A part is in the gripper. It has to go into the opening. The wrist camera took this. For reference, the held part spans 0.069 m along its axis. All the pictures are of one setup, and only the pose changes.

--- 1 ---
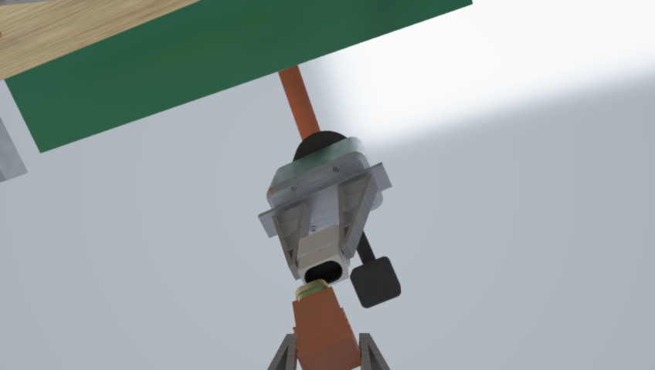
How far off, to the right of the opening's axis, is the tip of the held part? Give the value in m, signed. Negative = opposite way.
-0.006
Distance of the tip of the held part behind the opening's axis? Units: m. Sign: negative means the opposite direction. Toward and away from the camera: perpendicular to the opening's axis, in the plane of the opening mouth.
0.003
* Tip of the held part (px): [311, 290]
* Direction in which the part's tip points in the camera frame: [-0.13, -0.14, 0.98]
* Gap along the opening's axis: 0.011 m

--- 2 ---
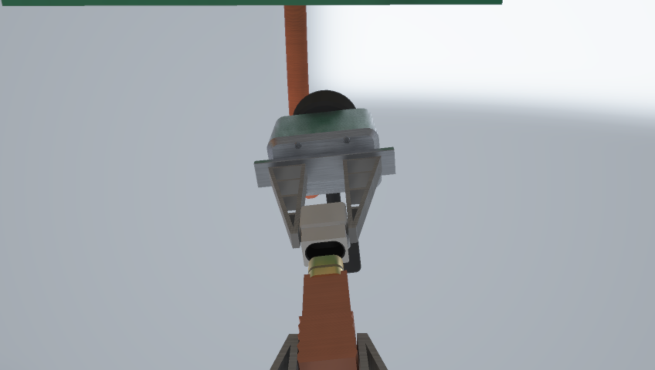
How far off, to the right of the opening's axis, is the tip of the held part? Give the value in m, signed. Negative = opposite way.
0.000
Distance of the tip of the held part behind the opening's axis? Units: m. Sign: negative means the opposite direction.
0.000
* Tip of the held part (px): [325, 262]
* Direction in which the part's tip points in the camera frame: [-0.02, -0.40, 0.92]
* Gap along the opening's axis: 0.010 m

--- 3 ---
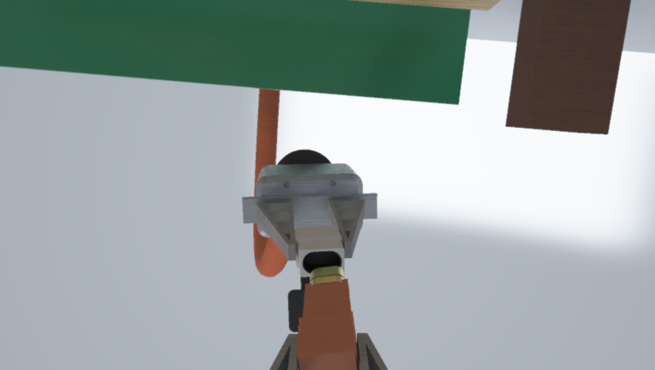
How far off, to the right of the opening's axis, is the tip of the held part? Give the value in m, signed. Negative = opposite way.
0.001
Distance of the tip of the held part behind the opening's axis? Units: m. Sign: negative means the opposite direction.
0.002
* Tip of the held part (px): [327, 274]
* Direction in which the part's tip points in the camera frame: [0.00, -0.28, 0.96]
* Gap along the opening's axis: 0.013 m

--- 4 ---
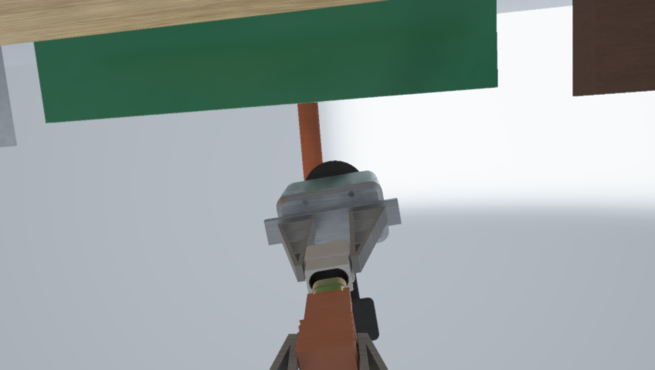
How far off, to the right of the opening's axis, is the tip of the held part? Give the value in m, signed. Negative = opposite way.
0.000
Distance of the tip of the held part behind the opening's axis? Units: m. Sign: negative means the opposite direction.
-0.001
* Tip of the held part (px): [329, 286]
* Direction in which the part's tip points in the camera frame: [0.01, -0.17, 0.99]
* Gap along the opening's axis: 0.008 m

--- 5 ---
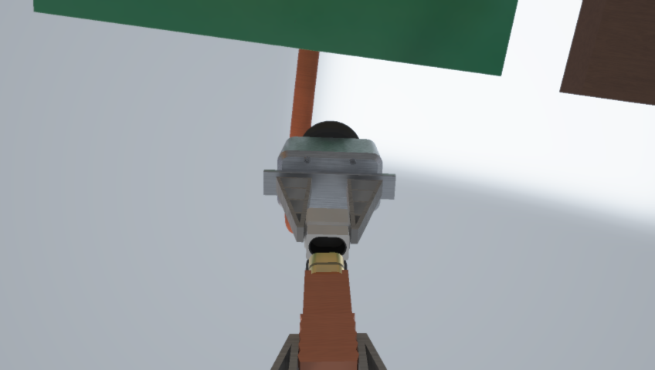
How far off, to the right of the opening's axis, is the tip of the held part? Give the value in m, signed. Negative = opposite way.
-0.001
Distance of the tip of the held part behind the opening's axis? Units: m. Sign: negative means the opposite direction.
-0.005
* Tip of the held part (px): [326, 259]
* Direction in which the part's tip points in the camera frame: [-0.01, -0.43, 0.90]
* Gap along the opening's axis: 0.025 m
